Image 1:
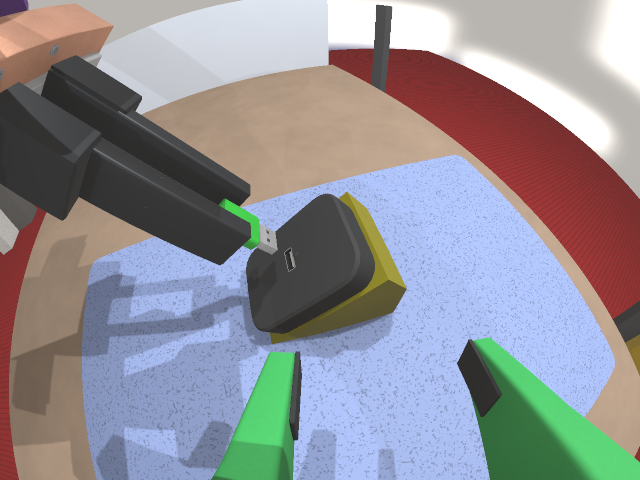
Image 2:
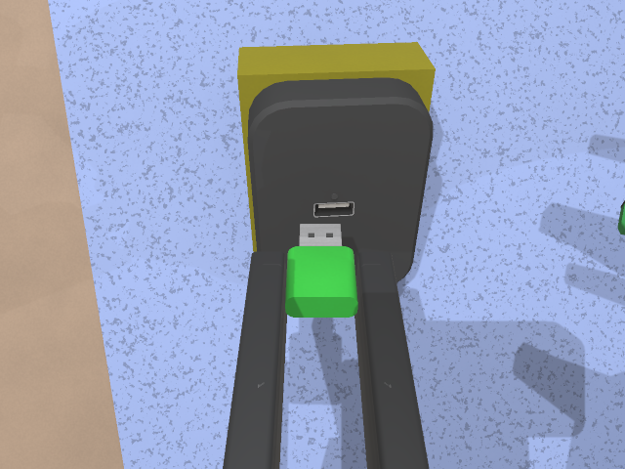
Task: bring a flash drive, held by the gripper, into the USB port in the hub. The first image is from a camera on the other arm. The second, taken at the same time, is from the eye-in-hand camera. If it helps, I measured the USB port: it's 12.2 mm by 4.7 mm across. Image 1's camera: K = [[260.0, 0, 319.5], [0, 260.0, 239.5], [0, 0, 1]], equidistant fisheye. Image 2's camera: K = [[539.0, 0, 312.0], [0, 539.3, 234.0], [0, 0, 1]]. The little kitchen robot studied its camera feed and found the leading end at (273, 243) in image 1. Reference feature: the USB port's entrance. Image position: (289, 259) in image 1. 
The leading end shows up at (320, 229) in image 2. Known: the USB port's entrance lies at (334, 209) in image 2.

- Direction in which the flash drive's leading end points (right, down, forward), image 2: [0.00, -0.62, 0.78]

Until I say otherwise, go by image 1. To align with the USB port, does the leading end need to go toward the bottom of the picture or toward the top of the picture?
Down

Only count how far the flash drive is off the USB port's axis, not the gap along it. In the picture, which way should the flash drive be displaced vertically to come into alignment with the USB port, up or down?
Down
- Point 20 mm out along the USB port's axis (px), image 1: (259, 247)

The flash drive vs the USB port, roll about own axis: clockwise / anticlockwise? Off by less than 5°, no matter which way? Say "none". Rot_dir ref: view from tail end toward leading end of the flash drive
none
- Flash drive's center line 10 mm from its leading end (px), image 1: (258, 235)
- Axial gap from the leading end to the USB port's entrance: 11 mm

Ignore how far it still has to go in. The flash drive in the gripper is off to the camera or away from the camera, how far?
Away from the camera, 3 mm.

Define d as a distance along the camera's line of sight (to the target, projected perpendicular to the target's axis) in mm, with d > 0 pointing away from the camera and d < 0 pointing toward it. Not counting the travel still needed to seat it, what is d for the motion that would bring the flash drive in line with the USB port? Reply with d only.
-3
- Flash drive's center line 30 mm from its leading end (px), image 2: (321, 302)
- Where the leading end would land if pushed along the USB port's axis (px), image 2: (316, 207)
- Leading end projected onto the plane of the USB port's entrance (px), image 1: (289, 250)
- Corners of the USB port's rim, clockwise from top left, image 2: (314, 204), (353, 202), (352, 214), (314, 216)

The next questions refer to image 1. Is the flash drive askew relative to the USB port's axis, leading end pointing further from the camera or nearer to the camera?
Nearer

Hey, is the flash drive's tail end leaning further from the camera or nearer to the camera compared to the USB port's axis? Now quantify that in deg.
Further, 3°
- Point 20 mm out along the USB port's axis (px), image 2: (341, 250)

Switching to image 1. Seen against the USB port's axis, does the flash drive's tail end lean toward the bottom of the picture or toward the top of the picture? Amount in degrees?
Up, 3°

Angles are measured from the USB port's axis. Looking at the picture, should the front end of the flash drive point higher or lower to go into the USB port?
higher
